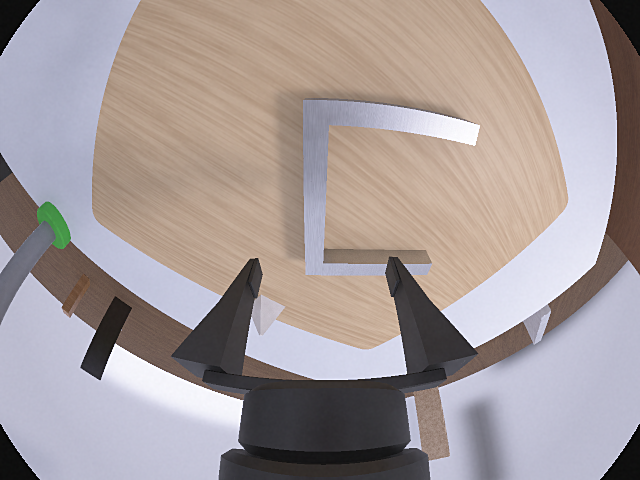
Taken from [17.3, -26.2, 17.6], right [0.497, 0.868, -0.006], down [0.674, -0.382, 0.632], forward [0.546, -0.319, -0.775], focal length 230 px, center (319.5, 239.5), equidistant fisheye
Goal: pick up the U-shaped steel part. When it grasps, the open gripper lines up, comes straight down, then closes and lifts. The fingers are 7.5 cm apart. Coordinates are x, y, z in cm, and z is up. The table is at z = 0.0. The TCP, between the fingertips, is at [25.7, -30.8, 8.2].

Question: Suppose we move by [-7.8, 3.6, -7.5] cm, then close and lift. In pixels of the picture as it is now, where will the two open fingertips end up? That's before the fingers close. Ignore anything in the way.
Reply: [259, 101] and [366, 97]

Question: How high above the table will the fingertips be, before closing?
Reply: 0.7 cm

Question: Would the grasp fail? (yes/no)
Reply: yes

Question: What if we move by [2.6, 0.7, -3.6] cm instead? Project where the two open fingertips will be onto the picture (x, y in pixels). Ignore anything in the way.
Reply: [299, 250] and [396, 248]

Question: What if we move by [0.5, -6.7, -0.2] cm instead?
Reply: [203, 295] and [297, 299]

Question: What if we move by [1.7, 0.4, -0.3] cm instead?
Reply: [282, 277] and [399, 275]

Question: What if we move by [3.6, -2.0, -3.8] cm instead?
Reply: [279, 268] and [369, 267]
